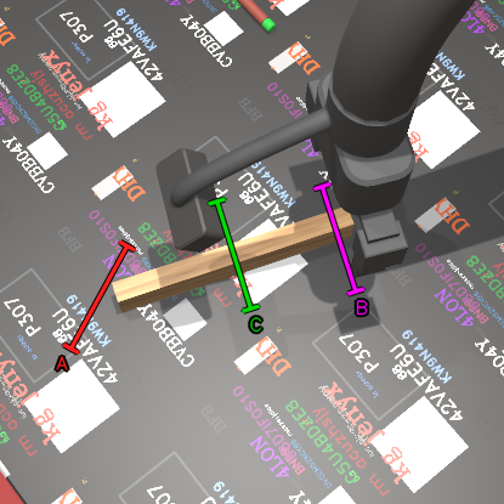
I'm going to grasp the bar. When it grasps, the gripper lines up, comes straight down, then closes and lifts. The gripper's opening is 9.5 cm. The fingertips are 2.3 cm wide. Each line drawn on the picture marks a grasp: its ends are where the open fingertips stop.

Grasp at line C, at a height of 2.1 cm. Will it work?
Yes.
